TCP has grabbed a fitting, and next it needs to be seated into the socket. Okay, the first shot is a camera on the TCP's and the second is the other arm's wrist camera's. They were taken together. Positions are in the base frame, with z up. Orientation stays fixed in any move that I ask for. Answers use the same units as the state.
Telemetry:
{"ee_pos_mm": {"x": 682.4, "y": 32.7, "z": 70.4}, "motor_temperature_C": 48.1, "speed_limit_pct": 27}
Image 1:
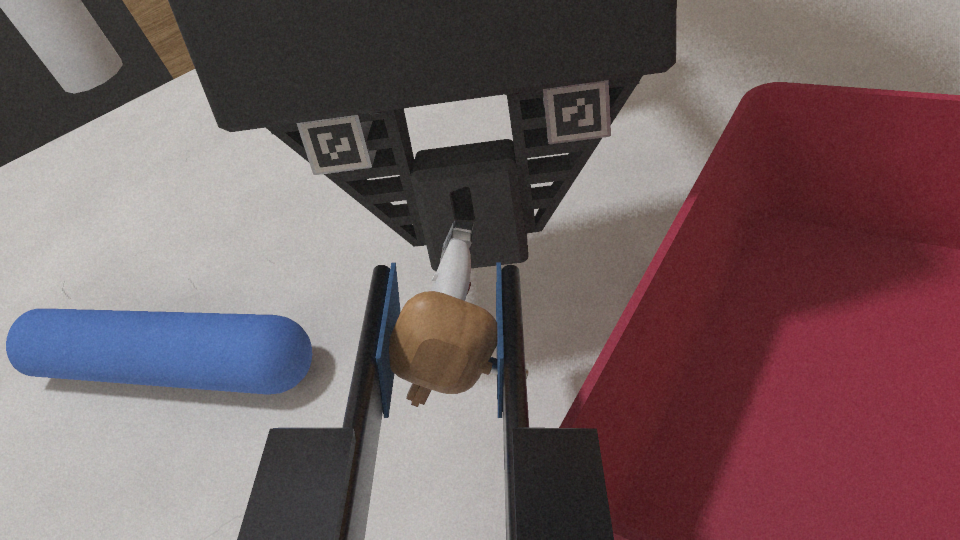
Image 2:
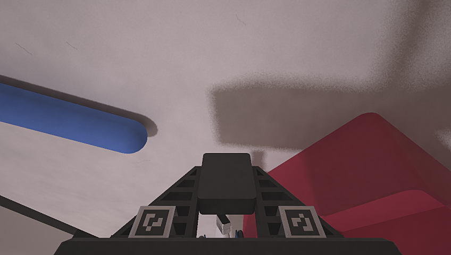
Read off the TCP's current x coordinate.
682.4 mm
